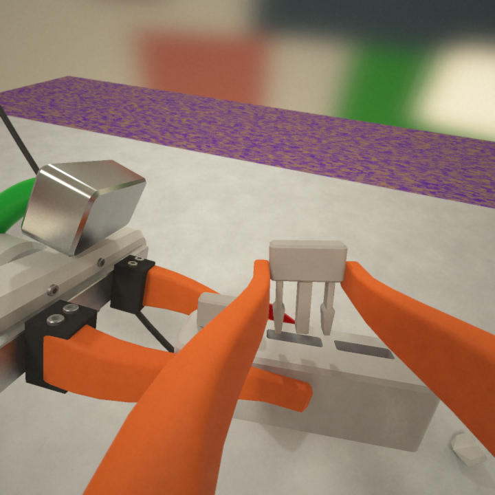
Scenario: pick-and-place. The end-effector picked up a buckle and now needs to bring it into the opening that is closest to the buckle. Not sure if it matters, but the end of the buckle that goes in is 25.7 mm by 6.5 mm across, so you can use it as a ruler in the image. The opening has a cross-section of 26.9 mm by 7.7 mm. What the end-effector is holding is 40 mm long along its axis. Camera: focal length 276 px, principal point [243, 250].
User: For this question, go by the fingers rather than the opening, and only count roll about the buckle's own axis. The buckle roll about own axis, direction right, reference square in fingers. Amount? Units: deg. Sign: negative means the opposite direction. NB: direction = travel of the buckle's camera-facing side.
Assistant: 0

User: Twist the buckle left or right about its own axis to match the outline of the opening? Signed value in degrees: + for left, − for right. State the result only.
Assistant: 2

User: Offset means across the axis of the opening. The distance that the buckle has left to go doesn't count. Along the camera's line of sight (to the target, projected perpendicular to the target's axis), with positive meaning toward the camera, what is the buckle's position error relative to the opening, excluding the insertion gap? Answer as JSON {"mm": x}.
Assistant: {"mm": 9.8}

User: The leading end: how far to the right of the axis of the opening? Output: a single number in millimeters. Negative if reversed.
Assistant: 2.4

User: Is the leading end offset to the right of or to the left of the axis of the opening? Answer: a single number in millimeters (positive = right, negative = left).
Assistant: 2.4

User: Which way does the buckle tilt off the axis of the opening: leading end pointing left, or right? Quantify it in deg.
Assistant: 7° right
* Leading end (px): [301, 330]
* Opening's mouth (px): [294, 337]
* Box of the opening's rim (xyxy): [266, 328, 323, 347]
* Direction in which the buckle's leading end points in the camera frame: [0.00, 0.96, 0.30]
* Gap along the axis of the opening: 11.4 mm
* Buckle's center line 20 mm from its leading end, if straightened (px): [310, 289]
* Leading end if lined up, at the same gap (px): [298, 317]
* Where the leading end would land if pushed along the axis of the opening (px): [296, 351]
